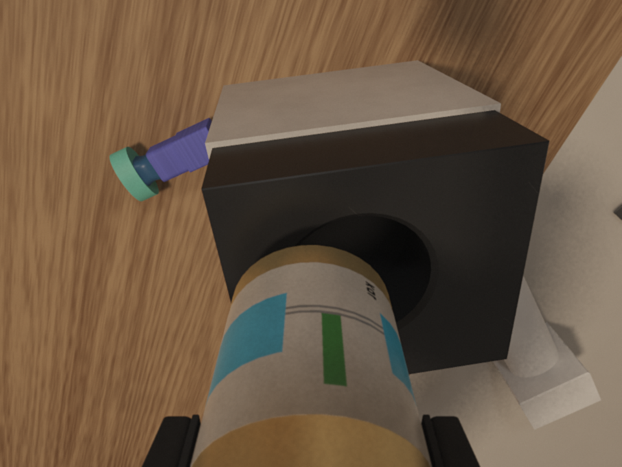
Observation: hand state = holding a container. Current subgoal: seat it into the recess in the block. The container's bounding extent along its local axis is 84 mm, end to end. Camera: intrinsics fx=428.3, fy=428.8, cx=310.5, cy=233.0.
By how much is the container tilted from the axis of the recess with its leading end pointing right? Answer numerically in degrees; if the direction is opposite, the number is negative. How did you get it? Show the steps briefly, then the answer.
Leading end at (311, 307)
30 mm back along its center line: (311, 383)
If it were straight, that would be at (323, 383)
The difference has a component of 11.6 px left
At about 3.84 px/mm, that's 11.6 / 3.84 = 3.0 mm
Its back end leans asin(3.0 / 30) = 6° that way, so its leading end points right
Answer: +6
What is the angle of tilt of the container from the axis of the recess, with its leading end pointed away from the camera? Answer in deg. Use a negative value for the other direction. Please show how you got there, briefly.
Leading end at (311, 307)
30 mm back along its center line: (311, 383)
If it were straight, that would be at (323, 383)
The difference has a component of 2.6 px towards the camera
At about 2.61 px/mm, that's 2.6 / 2.61 = 1.0 mm
Its back end leans asin(1.0 / 30) = 2° that way, so its leading end points away from the camera
Answer: +2
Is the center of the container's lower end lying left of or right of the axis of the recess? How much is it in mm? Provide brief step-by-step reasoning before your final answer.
Leading end at (311, 307), recess at (359, 284)
Gap along the axis ≈ 12.4 mm
Pushed straight in, it lands at (307, 284)
Its miss has a component of 50.2 px left
Scale that way ≈ 2.87 px/mm
Offset = 50.2 / 2.87 = 17.5 mm
Answer: Left, 17.5 mm
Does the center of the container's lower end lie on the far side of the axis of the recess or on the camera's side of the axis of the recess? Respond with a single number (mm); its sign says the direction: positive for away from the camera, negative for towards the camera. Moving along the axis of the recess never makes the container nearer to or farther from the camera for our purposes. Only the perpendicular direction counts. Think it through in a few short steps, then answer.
Leading end at (311, 307), recess at (359, 284)
Gap along the axis ≈ 12.4 mm
Pushed straight in, it lands at (307, 284)
Its miss has a component of 13.0 px towards the camera
Scale that way ≈ 2.27 px/mm
Offset = 13.0 / 2.27 = 5.7 mm
Answer: -5.7
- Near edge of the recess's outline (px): (346, 221)
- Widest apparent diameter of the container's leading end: 142 px
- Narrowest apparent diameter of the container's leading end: 111 px
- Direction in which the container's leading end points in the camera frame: [0.00, -0.50, 0.86]
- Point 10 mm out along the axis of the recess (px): (365, 303)
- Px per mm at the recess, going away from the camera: 2.2
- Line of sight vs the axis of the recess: 40°
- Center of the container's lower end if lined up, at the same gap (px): (366, 308)
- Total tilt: 6°
